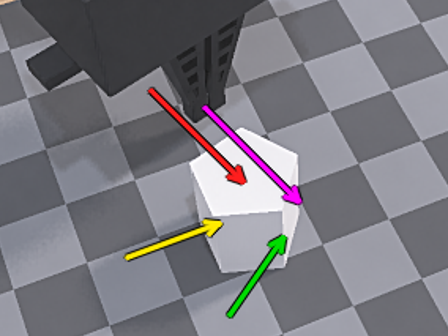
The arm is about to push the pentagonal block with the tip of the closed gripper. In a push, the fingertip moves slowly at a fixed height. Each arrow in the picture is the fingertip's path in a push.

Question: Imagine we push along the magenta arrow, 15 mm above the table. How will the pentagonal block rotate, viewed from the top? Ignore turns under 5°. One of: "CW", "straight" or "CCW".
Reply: CW
